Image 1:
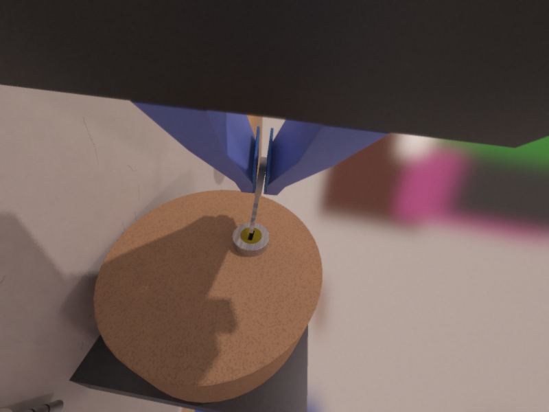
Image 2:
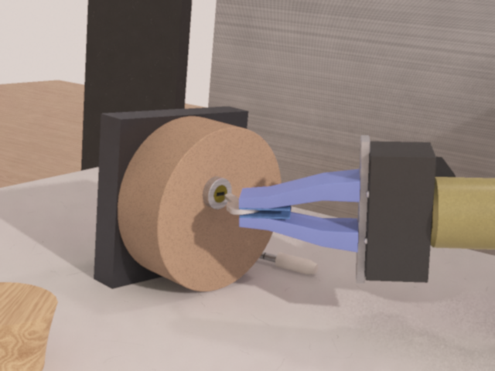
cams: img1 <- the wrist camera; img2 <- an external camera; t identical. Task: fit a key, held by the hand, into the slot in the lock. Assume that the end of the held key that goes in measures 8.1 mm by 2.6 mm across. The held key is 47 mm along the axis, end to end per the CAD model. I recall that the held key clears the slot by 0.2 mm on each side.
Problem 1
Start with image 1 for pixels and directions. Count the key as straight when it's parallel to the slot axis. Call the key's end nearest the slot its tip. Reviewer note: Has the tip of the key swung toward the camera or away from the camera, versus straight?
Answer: The tip has swung 26° toward the camera.

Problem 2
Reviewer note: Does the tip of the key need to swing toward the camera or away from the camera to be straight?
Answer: The tip needs to swing 26° away from the camera.

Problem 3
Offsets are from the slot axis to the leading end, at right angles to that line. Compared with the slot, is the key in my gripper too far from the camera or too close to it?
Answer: It's too close to the camera.

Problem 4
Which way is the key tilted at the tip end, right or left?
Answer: Left
